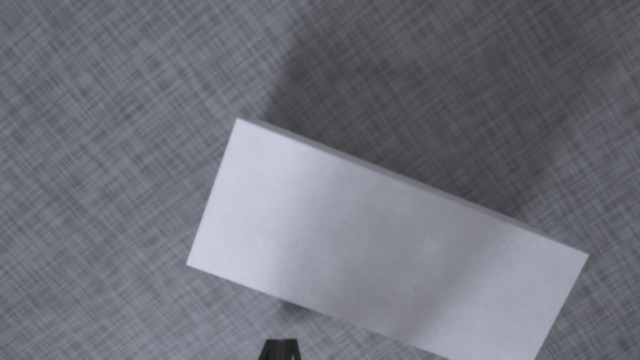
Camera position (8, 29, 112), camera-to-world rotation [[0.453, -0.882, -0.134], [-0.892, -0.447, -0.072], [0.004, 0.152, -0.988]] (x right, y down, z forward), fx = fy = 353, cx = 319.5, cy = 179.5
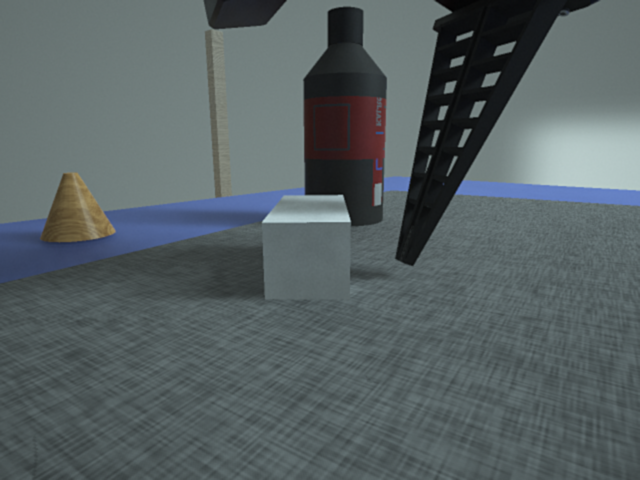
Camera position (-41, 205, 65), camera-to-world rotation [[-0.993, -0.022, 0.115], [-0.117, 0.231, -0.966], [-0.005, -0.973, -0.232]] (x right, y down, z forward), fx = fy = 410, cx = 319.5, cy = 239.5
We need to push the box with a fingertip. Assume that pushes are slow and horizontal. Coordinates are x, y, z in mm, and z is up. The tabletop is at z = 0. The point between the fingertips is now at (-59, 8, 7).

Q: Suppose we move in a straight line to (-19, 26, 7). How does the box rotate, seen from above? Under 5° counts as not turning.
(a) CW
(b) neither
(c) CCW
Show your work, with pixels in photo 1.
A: The push goes from (282, 343) to (287, 212).
In photo 1, it goes mostly up.
The center of mass is at (376, 237). Projected to the push's height, it's at (371, 227).
The push's line passes left of the center of mass.
Pushing up, left of the center of mass, turns it clockwise.
Answer: a

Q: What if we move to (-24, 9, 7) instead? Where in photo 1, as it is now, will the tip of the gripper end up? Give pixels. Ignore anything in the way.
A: (328, 248)
